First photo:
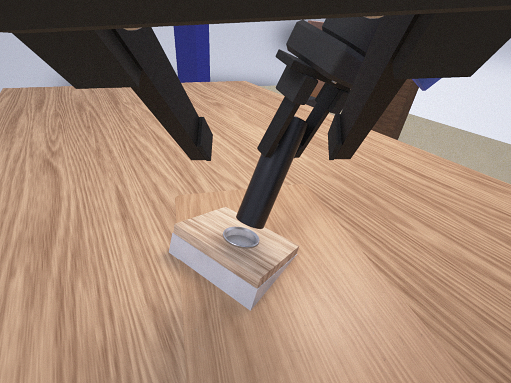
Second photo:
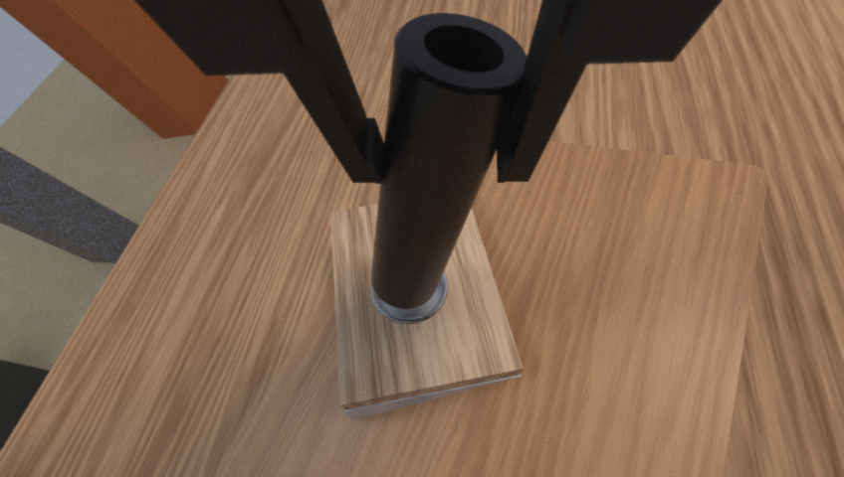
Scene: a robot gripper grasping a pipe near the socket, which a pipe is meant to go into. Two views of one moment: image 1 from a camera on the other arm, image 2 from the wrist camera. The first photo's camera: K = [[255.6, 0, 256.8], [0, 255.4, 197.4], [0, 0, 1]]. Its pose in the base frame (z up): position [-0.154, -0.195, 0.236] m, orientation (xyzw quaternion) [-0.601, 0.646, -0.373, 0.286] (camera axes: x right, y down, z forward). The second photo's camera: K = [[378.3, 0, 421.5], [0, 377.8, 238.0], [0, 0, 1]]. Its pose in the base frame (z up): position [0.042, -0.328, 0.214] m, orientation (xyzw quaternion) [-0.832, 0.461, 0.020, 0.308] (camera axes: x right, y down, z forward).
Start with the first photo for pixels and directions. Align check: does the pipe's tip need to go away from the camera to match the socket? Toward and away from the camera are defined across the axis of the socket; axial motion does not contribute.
yes
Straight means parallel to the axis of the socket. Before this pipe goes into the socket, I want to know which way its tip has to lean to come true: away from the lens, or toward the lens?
Away from the lens
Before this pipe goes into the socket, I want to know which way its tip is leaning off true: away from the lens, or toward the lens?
Toward the lens
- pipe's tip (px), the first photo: (249, 221)
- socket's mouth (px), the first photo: (241, 235)
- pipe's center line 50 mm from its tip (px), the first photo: (266, 181)
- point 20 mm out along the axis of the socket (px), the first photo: (245, 221)
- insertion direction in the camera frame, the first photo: [-0.23, 0.91, 0.36]
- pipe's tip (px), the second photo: (404, 277)
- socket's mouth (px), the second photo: (409, 285)
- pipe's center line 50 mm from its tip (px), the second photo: (419, 220)
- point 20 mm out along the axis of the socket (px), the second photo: (405, 268)
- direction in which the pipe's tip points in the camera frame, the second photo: [-0.16, 0.55, 0.82]
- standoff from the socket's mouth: 23.2 mm
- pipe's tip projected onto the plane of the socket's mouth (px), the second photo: (408, 297)
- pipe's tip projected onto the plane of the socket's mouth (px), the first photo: (245, 239)
